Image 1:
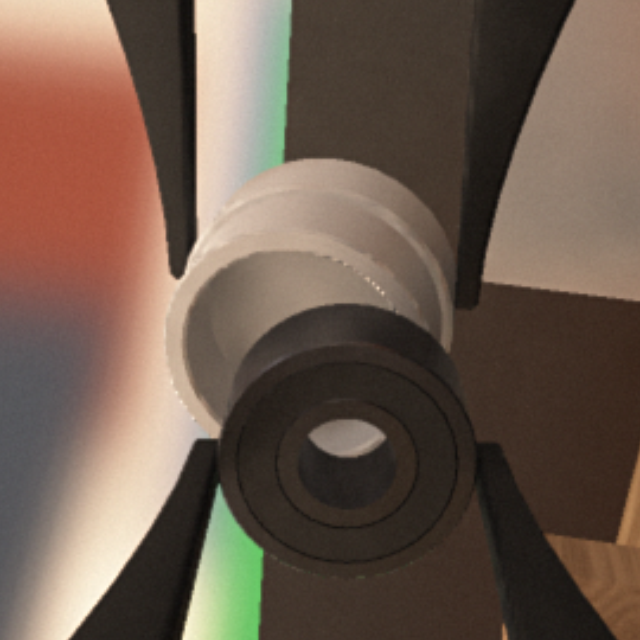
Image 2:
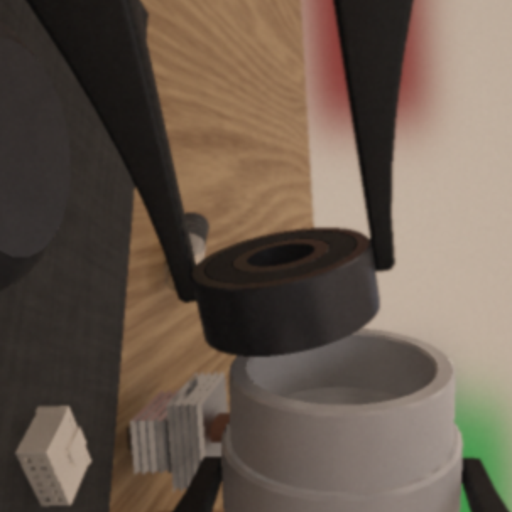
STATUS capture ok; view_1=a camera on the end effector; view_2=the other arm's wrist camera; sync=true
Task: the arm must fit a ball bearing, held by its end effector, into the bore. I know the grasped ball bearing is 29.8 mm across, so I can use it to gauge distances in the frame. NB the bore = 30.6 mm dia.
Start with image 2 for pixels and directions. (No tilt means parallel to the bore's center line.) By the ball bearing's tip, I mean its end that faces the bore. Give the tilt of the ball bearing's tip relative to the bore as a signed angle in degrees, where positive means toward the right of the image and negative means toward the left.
+10°
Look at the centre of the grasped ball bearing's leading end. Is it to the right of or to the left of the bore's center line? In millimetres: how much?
8 mm left
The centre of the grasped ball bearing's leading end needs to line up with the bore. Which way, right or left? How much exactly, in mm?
8 mm right
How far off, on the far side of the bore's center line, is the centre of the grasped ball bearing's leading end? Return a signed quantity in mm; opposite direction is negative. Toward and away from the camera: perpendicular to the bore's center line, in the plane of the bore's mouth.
3
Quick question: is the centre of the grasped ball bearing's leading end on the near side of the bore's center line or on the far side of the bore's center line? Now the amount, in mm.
3 mm to the far side
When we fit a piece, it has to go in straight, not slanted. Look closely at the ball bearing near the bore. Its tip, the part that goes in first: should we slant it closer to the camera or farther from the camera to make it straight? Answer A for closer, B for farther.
A
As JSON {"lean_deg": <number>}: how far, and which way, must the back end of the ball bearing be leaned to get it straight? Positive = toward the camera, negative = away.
{"lean_deg": -4}
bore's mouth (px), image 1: (295,358)
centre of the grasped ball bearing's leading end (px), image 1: (347,415)
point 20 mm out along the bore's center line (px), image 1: (256,450)
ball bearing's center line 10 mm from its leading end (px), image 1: (347,460)
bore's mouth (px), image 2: (342,363)
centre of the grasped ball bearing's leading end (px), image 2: (292,315)
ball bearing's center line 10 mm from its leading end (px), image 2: (281,259)
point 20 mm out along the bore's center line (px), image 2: (342,245)
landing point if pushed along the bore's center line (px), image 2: (292,357)
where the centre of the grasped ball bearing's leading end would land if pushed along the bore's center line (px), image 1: (357,383)
